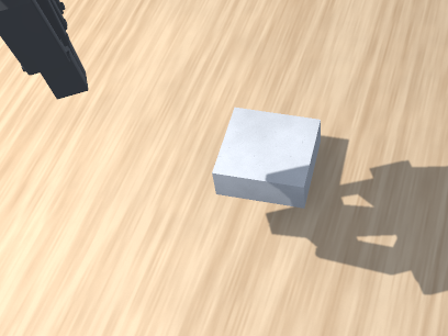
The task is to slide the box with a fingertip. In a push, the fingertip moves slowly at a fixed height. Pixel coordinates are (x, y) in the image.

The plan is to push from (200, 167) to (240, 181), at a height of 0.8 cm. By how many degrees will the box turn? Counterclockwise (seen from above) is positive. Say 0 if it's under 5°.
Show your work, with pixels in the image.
In the image, it goes mostly right.
The center of mass is at (268, 156). Projected to the push's height, it's at (269, 161).
The push's line passes below the center of mass.
Pushing right, below the center of mass, turns it counterclockwise.
Answer: 26
